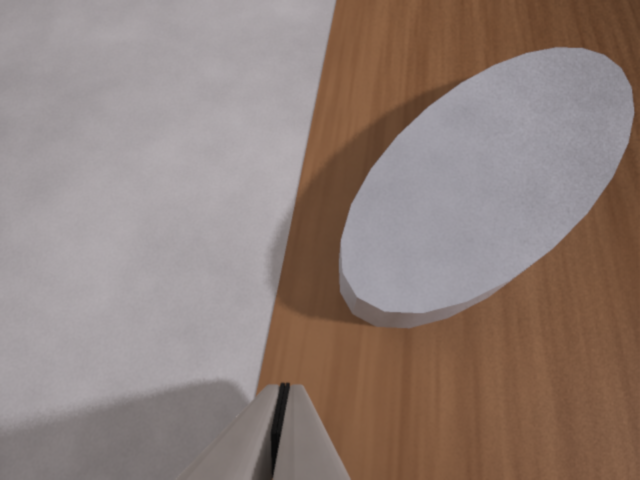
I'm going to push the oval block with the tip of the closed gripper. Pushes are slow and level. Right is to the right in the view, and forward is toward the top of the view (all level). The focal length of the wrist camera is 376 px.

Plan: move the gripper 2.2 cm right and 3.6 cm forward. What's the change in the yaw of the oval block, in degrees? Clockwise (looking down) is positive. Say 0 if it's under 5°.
0

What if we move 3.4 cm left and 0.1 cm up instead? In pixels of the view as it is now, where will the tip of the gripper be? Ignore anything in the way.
(152, 401)
